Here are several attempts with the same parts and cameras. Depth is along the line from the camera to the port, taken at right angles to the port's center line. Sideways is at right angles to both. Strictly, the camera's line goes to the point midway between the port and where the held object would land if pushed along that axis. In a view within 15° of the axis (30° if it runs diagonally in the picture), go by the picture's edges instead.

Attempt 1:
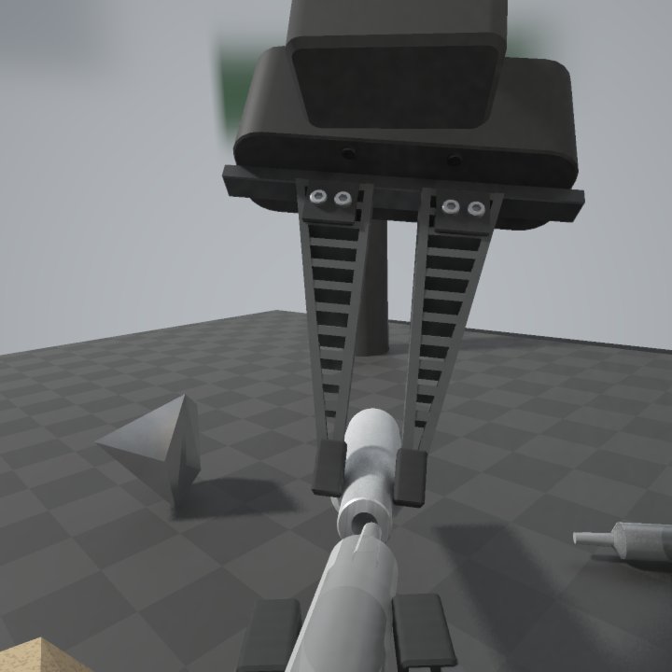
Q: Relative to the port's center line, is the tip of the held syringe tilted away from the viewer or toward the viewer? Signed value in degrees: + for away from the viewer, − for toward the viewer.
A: -3.1
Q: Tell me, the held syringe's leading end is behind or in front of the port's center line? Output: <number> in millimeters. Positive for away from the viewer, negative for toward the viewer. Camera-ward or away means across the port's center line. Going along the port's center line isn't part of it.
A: -1.0
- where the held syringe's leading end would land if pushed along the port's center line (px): [372, 522]

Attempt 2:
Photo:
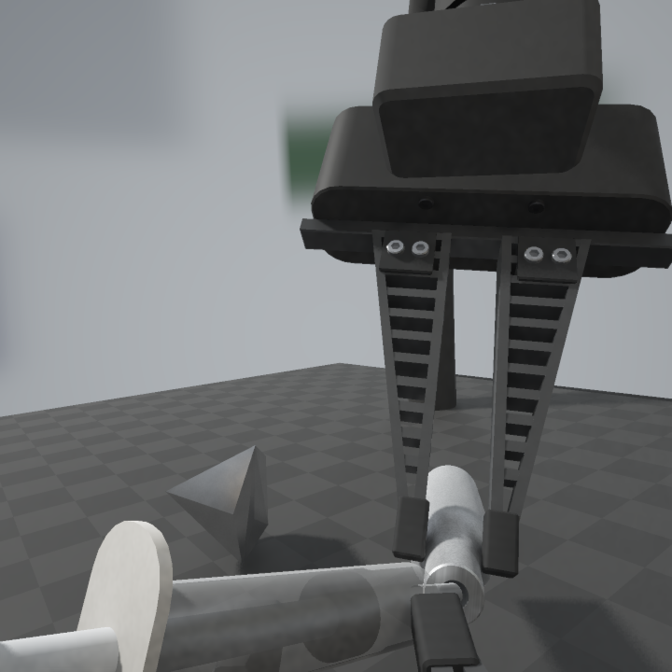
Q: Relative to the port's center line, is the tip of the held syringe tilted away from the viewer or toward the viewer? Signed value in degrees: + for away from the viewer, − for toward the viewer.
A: 13.7
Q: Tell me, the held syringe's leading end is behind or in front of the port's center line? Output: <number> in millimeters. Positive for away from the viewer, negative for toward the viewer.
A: -1.6
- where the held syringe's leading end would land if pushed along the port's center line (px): [453, 587]

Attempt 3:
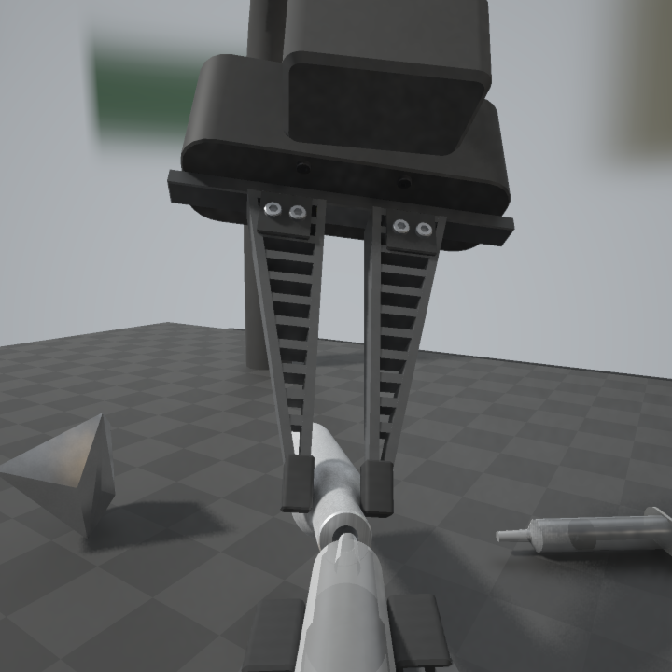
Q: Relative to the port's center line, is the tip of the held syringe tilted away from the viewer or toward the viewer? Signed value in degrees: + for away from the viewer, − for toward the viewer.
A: 4.1
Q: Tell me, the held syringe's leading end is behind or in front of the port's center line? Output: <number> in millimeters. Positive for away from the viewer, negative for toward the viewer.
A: -1.3
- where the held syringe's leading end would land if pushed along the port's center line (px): [344, 533]

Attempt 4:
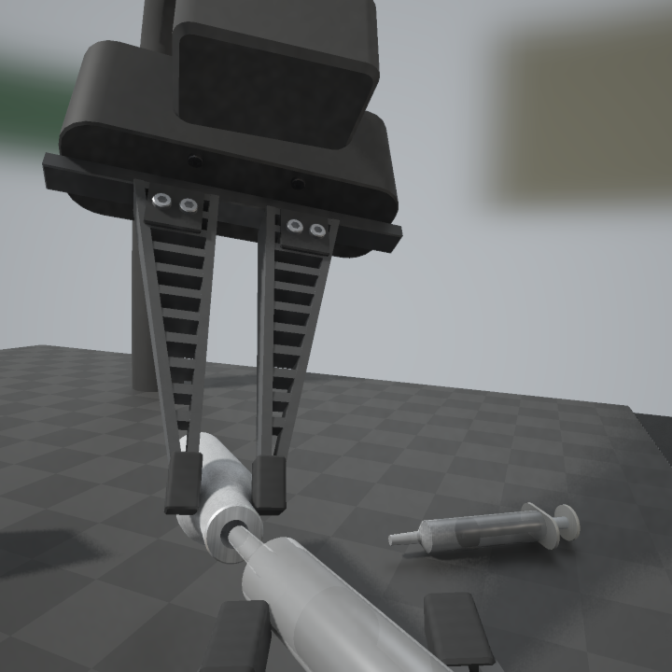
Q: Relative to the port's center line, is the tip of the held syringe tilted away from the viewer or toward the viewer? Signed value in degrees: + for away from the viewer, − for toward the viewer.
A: -16.2
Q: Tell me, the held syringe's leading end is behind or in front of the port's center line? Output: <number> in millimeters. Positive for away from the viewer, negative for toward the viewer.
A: -1.1
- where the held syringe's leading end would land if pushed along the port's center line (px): [234, 528]

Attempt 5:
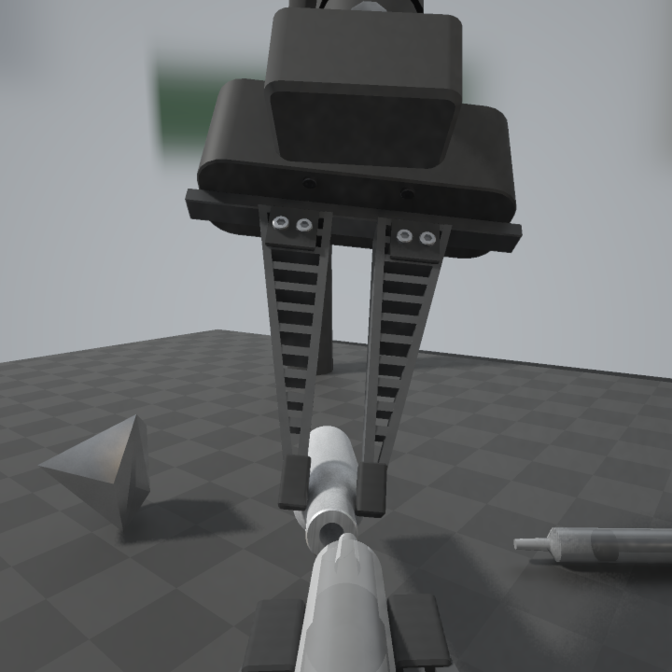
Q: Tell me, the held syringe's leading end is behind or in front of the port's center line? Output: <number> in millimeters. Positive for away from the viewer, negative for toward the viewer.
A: -2.4
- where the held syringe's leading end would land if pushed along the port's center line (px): [345, 524]
